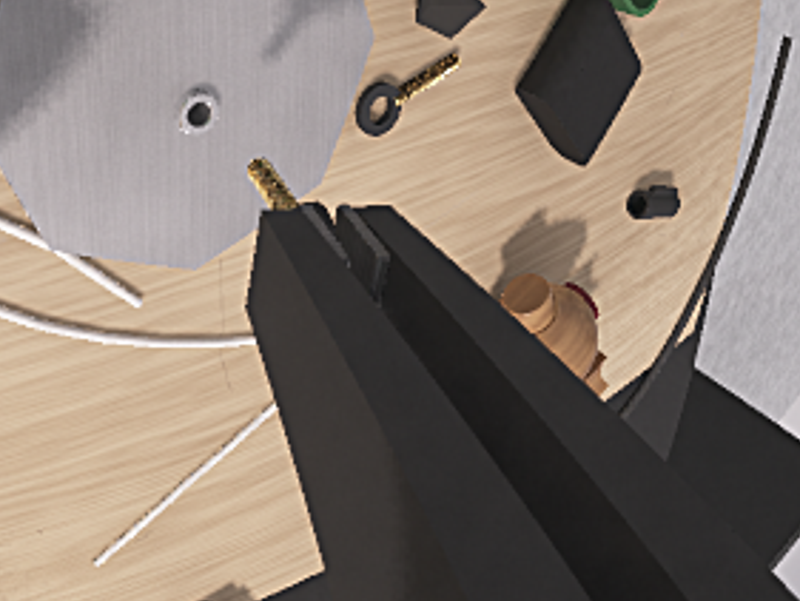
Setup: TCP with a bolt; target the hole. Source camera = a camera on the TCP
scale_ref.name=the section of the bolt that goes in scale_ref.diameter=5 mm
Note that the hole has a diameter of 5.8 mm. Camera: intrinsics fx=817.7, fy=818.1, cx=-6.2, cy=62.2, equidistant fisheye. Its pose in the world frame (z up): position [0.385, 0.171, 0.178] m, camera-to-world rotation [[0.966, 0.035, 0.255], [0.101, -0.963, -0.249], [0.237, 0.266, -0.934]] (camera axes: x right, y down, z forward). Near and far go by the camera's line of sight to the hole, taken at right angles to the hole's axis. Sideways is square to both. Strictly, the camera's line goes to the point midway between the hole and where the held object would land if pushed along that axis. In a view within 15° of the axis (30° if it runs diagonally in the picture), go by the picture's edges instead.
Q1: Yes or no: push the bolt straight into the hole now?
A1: No. Tilt the bolt's tail end 9° toward the top of the picture and 11° further from the camera, pivoting on its tip. Shift the bolt 0.0018 m toward the top of the picture and 0.0018 m nearer to the camera. Then push it straight in.
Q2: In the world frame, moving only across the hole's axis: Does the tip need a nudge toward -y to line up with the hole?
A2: No
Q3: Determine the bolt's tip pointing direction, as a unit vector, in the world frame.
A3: [0.25, 0.04, -0.97]
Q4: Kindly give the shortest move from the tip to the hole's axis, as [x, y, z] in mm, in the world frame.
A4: [-0.6, 2.5, 0.0]
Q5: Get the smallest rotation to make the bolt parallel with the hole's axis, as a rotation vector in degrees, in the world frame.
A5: [-2, 14, 0]
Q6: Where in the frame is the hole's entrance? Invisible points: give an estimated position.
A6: x=199, y=114
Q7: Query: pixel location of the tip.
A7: x=258, y=168
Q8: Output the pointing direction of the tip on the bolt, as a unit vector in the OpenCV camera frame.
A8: [0.02, -0.29, 0.96]
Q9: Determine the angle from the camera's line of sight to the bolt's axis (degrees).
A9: 30
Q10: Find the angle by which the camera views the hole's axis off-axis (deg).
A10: 34
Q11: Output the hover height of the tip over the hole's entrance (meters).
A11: 0.0254
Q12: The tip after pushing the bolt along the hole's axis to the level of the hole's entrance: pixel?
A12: x=200, y=125
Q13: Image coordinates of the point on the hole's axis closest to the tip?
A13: x=258, y=156
